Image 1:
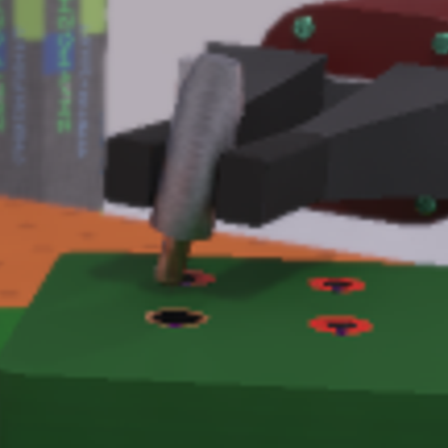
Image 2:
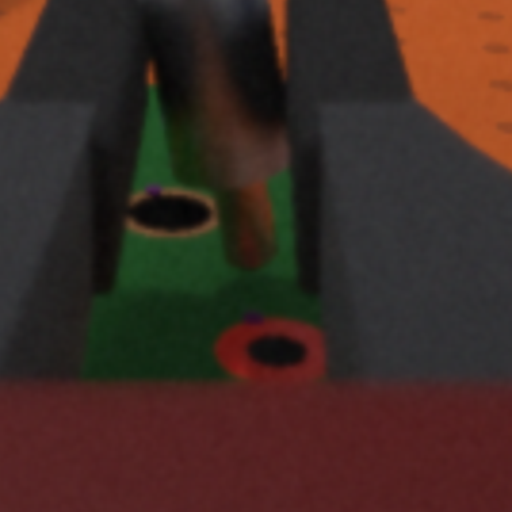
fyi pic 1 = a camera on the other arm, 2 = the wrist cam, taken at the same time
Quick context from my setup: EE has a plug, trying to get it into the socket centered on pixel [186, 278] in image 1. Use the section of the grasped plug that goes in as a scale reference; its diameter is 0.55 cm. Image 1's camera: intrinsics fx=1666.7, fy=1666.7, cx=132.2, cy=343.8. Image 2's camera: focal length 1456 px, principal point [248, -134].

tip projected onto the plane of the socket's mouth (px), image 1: [167, 293]
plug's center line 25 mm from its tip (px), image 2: [209, 27]
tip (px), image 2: [253, 261]
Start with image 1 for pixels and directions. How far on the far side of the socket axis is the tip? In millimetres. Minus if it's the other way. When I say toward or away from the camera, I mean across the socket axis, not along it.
-12.7
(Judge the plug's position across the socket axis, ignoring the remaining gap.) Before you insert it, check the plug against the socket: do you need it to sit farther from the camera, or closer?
Farther
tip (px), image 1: [167, 283]
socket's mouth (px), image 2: [276, 351]
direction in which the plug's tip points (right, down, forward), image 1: [-0.21, 0.91, 0.36]
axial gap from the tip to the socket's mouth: 2.1 mm
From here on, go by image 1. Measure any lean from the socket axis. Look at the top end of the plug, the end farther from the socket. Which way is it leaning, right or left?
Right
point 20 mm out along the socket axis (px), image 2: [286, 146]
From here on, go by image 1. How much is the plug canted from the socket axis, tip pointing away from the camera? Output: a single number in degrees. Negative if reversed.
5
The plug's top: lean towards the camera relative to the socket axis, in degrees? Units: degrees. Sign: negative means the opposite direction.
5
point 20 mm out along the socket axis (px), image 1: [189, 178]
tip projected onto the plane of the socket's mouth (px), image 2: [252, 280]
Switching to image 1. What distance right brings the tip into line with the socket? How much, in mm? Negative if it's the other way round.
3.7
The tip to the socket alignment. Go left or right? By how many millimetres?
right, 3.7 mm
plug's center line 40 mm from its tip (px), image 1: [214, 80]
